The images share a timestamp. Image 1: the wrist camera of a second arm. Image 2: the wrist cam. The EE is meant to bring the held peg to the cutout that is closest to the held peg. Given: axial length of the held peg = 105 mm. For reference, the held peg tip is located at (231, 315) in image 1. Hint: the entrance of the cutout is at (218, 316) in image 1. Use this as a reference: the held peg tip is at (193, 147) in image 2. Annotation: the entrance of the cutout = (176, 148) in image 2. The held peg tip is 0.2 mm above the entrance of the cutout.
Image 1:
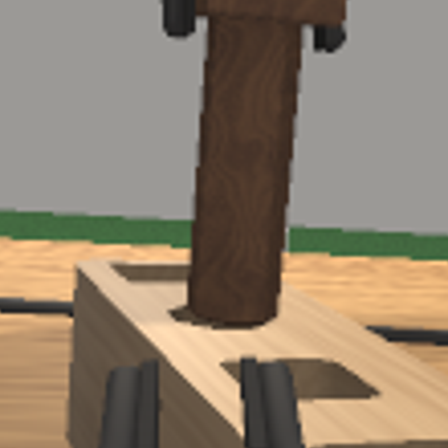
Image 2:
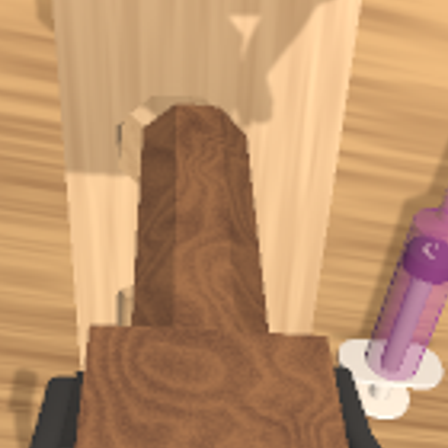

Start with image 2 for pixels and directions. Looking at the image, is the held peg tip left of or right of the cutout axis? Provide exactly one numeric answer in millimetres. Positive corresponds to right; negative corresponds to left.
3.6
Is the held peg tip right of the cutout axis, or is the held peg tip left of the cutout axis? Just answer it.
right
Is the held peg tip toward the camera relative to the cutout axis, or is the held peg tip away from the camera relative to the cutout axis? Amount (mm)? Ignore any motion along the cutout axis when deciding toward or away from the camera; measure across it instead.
toward, 0.3 mm
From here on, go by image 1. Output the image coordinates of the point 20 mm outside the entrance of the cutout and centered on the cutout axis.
(225, 238)
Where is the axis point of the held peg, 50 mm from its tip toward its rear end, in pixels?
(248, 116)
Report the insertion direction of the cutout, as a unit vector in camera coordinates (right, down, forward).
[-0.08, 0.98, 0.18]
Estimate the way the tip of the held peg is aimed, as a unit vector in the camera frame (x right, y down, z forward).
[-0.08, 0.98, 0.18]
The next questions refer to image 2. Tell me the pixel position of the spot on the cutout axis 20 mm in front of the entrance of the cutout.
(176, 203)
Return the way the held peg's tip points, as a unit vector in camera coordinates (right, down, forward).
[-0.06, -0.65, 0.76]
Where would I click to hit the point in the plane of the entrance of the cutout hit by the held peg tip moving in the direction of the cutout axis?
(193, 147)
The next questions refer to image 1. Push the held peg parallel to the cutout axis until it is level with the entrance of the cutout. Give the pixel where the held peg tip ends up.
(231, 316)
